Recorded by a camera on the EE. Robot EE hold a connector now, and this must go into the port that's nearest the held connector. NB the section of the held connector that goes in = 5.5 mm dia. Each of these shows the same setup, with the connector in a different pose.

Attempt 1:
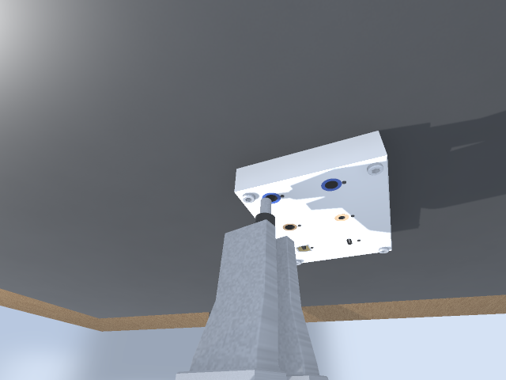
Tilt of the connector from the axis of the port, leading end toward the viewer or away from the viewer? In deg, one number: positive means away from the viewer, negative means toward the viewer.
0.5

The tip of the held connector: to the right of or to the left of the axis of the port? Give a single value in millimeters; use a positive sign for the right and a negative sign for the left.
-2.7

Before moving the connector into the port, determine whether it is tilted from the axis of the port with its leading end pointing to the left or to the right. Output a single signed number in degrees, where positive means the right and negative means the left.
1.9

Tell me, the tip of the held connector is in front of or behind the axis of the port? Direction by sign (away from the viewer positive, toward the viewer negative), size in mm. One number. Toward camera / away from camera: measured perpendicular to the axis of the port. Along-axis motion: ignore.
-0.4

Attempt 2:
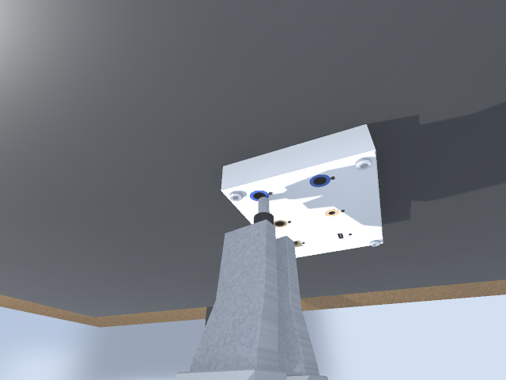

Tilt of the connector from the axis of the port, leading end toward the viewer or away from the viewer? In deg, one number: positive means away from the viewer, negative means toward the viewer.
1.6

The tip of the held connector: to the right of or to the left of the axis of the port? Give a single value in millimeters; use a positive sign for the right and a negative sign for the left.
2.1

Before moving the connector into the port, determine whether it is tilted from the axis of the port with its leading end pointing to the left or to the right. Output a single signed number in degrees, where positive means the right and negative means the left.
1.0

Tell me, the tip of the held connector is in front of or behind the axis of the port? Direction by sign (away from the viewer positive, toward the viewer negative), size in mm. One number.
2.5

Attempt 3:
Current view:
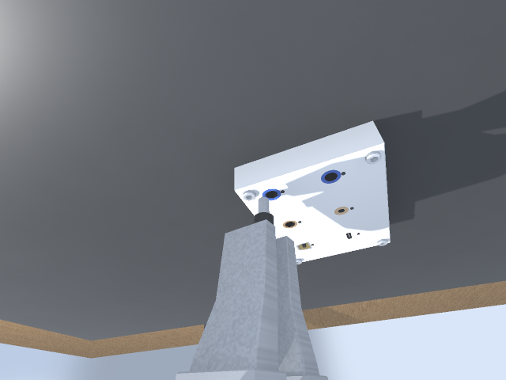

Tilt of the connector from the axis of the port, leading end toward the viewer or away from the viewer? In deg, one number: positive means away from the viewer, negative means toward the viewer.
-2.0

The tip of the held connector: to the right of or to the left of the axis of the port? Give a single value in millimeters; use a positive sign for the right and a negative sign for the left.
-4.2

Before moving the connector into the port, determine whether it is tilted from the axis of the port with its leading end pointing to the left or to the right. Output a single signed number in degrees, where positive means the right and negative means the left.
3.6

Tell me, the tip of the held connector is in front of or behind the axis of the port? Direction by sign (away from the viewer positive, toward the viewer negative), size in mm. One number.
0.2

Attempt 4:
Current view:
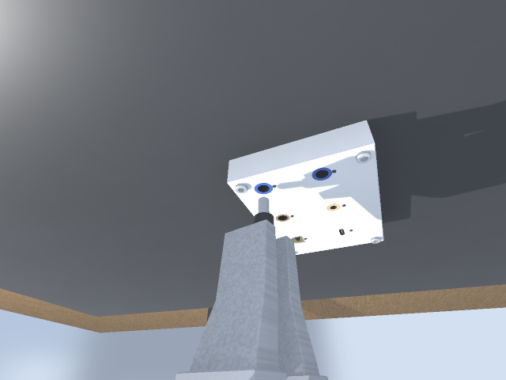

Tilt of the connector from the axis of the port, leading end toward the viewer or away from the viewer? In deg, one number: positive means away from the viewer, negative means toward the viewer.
0.0

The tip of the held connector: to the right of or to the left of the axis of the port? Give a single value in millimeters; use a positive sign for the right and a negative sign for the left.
0.0

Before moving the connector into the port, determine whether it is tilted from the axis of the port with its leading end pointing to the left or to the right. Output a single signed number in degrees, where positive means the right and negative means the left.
0.0

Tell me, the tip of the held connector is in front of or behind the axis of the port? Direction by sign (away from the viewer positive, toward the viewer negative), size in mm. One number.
0.0

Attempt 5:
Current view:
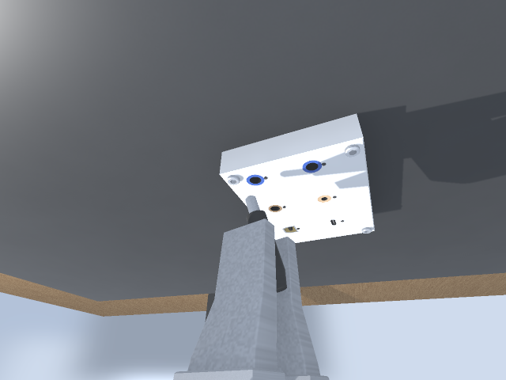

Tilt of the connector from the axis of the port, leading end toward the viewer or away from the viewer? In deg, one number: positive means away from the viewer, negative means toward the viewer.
2.5

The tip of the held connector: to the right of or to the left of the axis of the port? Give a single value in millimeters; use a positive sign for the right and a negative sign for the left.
-2.5

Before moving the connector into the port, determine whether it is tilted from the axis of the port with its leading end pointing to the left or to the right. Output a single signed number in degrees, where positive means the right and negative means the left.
-16.2

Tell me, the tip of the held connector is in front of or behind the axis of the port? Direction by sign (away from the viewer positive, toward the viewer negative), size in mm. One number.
-1.8

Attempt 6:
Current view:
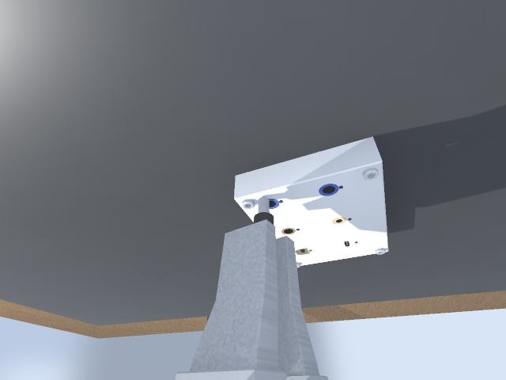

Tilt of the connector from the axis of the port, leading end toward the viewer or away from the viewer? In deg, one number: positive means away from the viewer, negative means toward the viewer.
-0.5

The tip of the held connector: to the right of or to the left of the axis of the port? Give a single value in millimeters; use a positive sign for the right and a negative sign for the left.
-3.3

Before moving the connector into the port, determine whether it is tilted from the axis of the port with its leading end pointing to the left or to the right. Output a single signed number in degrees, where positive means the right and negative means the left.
0.6

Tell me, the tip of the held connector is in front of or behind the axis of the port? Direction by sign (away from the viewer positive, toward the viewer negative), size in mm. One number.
-5.2

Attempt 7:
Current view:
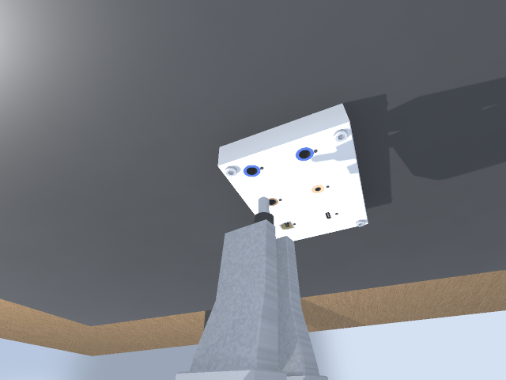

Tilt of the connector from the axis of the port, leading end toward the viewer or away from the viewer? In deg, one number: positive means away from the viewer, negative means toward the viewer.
-2.7

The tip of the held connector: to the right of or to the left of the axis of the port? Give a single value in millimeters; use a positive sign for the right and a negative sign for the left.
5.6

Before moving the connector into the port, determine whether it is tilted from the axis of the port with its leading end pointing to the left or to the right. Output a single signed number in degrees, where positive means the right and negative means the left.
2.4

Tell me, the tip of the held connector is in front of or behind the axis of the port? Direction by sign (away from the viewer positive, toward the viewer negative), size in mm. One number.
-1.6

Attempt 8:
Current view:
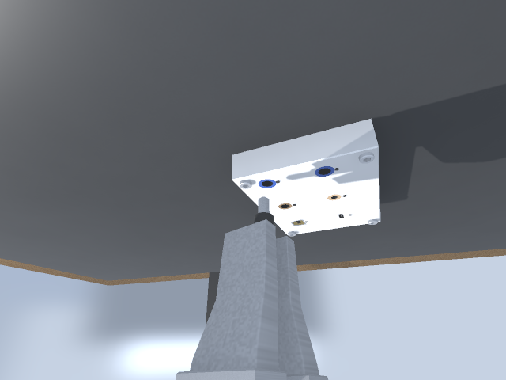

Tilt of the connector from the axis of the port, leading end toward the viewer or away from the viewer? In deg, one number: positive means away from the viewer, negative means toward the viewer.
9.2

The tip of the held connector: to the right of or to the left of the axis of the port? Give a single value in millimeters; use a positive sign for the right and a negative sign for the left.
-2.1

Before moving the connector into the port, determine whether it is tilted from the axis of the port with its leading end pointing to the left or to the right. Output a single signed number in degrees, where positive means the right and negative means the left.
0.7

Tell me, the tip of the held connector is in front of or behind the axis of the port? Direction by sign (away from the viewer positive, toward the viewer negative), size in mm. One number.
-3.0
